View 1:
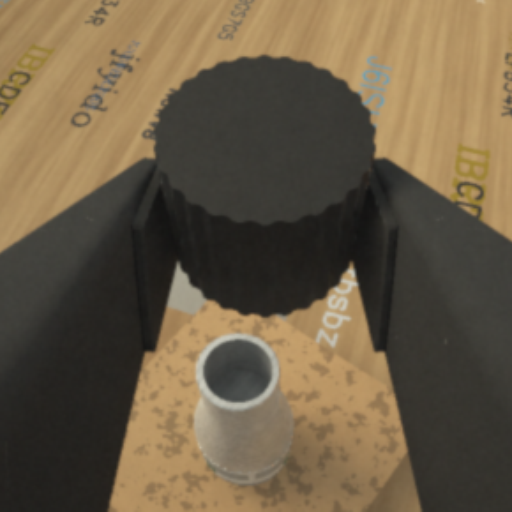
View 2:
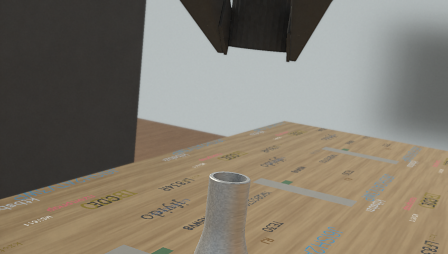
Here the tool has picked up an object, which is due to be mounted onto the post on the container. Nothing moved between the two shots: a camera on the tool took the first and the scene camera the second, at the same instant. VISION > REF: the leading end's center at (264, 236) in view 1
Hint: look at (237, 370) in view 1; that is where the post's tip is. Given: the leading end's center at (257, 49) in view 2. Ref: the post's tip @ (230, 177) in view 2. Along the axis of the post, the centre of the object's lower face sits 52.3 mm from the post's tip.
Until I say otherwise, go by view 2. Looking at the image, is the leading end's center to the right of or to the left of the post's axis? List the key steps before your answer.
Leading end at (257, 49), post at (230, 177)
Gap along the axis ≈ 52.3 mm
Pushed straight on, it lands at (242, 179)
Its miss has a component of 13.0 px to the right
Scale that way ≈ 2.46 px/mm
Offset = 13.0 / 2.46 = 5.3 mm
Answer: Right

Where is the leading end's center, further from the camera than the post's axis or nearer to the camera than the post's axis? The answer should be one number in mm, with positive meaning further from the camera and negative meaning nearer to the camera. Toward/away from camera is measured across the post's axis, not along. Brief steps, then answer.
View 2: leading end at (257, 49), post at (230, 177)
View 1: leading end at (264, 236), post at (237, 370)
Let g be the gap along the axis, d the offset away from view 2's camera, and s the offset to the right in view 2
s ≈ 5.3 mm
In view 2 it looks 50.1 mm out along the axis: 0.96 g + 0.27 d = 50.1
In view 1 it looks 17.0 mm out along the axis: 0.34 g + 0.94 d = 17.0
Solving: g = 52.4 mm, d = -0.9 mm
Answer: -0.9
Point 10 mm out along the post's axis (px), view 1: (235, 352)
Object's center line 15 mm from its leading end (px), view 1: (264, 164)
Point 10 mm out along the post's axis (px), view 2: (232, 153)
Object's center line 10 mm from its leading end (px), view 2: (260, 23)
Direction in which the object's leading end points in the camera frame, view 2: [-0.10, 0.98, 0.18]
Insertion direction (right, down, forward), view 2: [-0.10, 0.98, 0.18]
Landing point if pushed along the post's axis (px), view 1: (264, 372)

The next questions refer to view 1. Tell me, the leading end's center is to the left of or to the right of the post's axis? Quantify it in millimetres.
Right, 5.3 mm

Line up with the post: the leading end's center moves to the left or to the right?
Left
